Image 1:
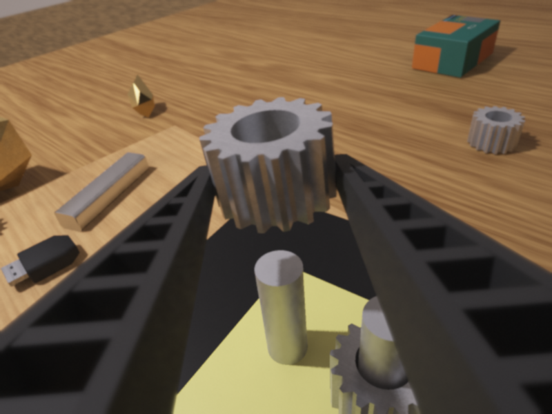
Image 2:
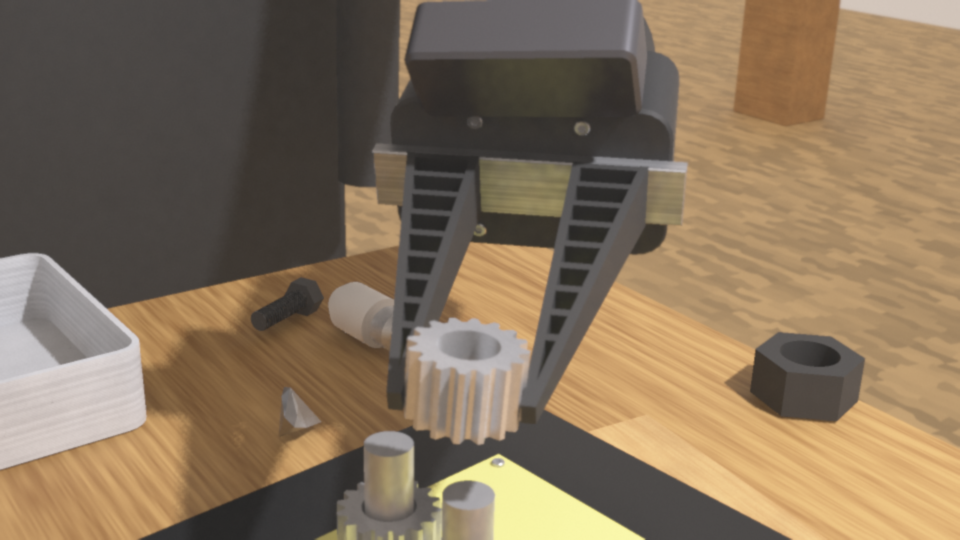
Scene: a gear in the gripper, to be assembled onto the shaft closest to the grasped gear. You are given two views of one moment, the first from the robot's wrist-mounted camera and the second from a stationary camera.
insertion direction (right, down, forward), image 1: [0.08, 0.78, 0.62]
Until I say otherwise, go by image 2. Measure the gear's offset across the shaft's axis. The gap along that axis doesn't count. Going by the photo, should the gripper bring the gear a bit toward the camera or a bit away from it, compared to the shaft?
A bit away from the camera, 1.3 mm.
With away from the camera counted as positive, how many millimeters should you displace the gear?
1.3 mm
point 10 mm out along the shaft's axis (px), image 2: (469, 461)
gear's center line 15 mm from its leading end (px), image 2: (467, 359)
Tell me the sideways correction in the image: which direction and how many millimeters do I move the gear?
Right, 1.9 mm
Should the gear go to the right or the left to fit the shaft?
It should go to the right.
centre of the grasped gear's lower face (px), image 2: (463, 412)
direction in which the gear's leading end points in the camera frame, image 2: [-0.08, 0.91, 0.40]
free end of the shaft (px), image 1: (278, 267)
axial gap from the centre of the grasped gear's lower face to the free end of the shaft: 25.0 mm
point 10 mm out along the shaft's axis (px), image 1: (275, 242)
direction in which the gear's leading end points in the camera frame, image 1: [0.14, 0.78, 0.60]
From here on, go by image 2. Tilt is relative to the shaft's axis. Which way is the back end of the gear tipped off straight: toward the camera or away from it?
The back end is tipped toward the camera.
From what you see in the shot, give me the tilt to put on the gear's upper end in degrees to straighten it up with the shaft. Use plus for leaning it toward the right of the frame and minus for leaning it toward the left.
-3°
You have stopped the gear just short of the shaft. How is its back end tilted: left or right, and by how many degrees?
Right, 3°
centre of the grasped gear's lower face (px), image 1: (277, 193)
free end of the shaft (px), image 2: (468, 494)
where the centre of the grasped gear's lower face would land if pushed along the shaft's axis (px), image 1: (284, 262)
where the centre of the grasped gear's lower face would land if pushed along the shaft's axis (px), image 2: (461, 497)
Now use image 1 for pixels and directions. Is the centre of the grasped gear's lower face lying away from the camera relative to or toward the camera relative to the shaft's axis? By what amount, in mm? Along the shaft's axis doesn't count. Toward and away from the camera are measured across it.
away, 1.6 mm
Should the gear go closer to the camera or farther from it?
Closer
